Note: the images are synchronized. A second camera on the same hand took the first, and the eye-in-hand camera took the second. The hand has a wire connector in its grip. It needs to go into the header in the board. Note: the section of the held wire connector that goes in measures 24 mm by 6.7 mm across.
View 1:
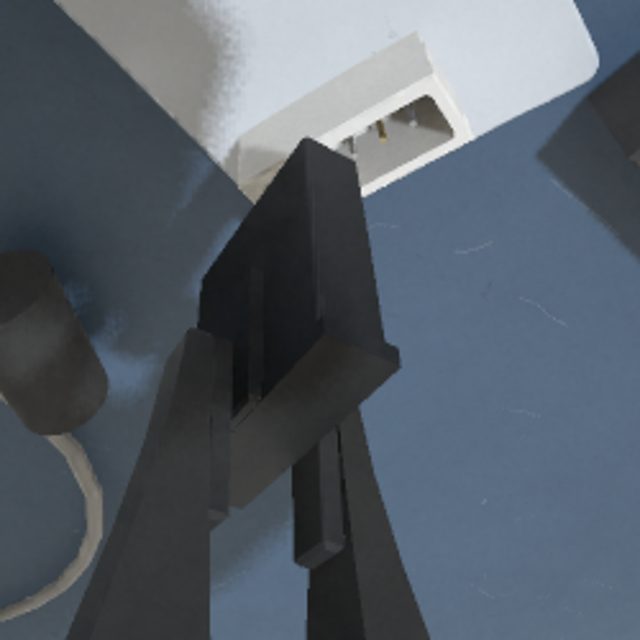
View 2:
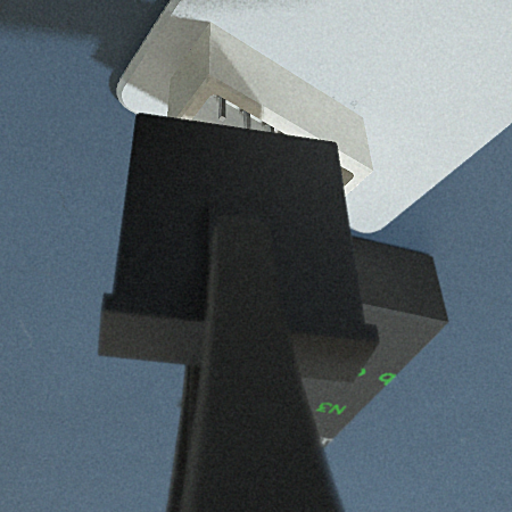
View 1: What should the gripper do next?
Roll the wire connector 24 degrees clockwise, as seen from its back end. Shift the wire connector 10.3 mm right and 1.1 mm to the near side. Then push it straight in.
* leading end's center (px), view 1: (273, 224)
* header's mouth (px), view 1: (355, 162)
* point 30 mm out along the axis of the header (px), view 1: (385, 344)
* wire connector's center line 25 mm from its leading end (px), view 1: (276, 399)
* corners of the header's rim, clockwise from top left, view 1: (256, 190), (429, 92), (457, 136), (290, 226)
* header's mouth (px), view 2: (272, 153)
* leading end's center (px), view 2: (233, 148)
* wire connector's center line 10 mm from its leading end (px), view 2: (234, 206)
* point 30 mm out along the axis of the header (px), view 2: (283, 329)
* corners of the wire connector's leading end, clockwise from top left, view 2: (136, 110), (338, 140), (321, 182), (131, 155)
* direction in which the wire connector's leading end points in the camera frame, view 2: [0.02, -0.79, 0.61]
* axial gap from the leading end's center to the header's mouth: 9.6 mm
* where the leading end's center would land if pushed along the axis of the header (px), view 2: (233, 100)
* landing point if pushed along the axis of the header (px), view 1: (272, 176)
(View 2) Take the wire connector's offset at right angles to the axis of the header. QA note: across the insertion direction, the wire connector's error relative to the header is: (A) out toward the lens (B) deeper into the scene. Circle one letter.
A
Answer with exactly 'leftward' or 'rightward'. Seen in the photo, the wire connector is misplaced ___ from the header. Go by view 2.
leftward
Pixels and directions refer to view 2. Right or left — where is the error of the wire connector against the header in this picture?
Left
